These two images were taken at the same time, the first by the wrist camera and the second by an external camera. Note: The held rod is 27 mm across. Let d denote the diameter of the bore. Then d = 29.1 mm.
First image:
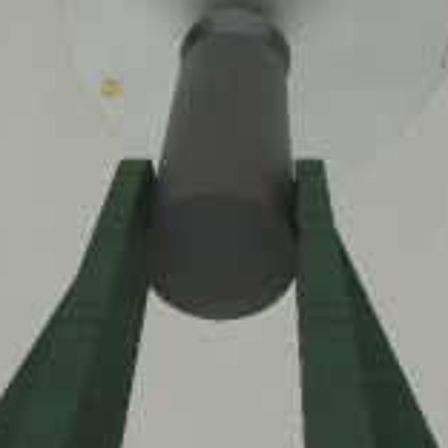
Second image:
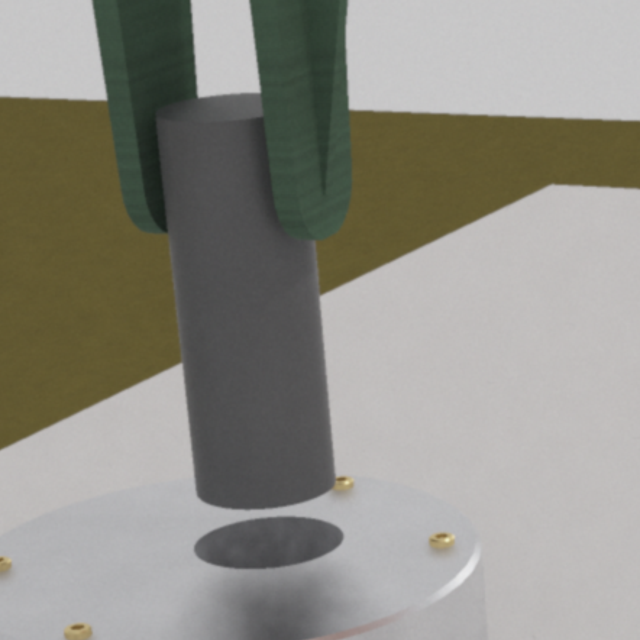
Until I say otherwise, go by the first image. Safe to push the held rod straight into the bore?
Yes. It's lined up and straight, so push it straight in.
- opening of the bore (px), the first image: (235, 62)
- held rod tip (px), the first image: (232, 81)
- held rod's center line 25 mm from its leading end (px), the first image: (229, 128)
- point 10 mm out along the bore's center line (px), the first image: (233, 77)
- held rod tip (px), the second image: (266, 485)
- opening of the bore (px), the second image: (268, 542)
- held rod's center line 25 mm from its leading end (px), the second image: (254, 360)
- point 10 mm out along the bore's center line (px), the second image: (264, 493)
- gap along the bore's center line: 11.4 mm
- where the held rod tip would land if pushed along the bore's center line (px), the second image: (271, 541)
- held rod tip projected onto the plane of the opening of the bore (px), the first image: (233, 63)
